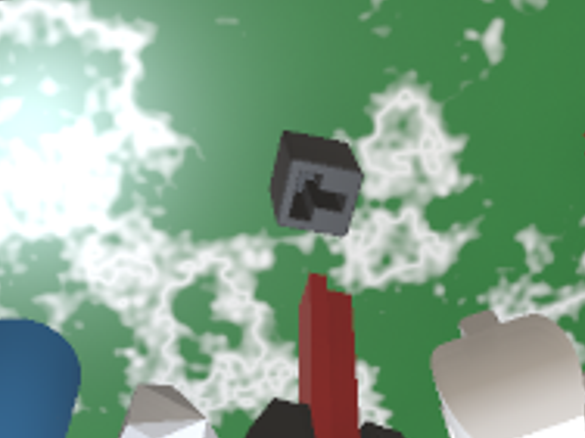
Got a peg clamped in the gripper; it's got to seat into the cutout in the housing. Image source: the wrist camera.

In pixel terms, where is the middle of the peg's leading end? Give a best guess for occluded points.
(326, 294)
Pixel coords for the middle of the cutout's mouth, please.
(319, 199)
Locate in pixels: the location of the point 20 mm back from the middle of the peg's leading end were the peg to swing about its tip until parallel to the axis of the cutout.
(344, 361)
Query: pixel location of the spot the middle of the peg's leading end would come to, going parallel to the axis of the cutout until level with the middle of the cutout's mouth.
(317, 261)
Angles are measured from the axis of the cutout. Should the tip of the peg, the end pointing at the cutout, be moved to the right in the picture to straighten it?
No
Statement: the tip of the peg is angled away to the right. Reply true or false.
true
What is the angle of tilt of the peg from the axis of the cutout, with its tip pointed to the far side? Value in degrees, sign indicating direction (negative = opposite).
-8.5
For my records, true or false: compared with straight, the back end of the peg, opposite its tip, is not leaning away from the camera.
False
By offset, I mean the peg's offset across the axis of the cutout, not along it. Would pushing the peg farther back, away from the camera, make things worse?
Yes
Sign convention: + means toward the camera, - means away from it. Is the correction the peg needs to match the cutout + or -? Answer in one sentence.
The correction is +.
